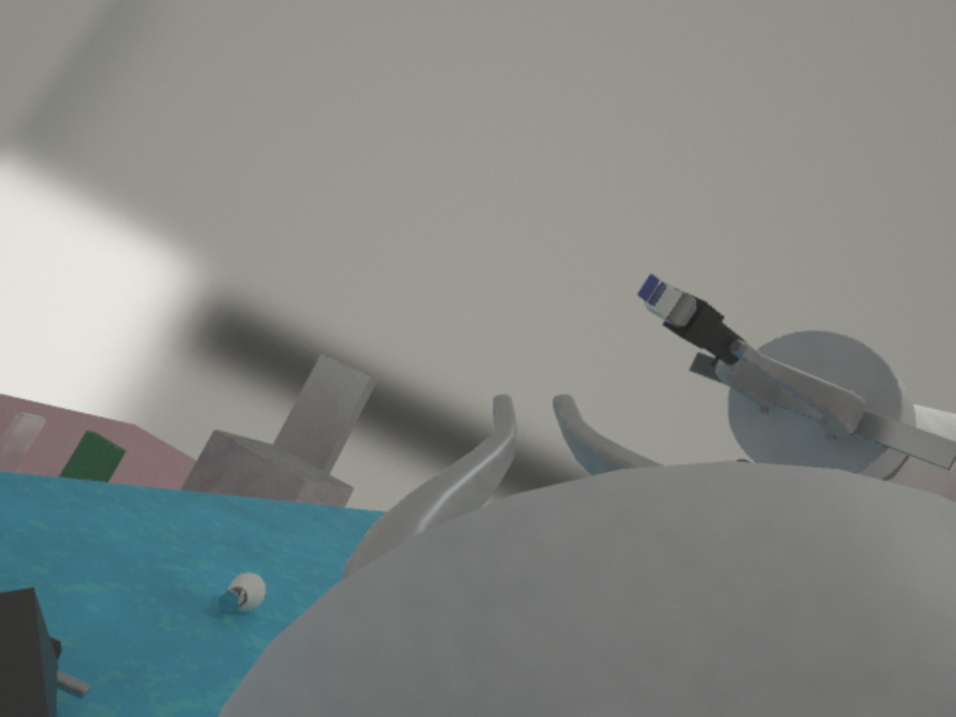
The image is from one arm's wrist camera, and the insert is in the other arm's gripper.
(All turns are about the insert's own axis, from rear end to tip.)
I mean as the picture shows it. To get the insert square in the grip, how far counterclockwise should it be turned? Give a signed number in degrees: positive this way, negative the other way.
+10
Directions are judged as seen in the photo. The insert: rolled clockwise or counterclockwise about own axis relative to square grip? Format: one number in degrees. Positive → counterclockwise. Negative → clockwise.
-10
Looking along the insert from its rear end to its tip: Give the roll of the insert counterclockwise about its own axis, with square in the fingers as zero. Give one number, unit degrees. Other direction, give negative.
+10
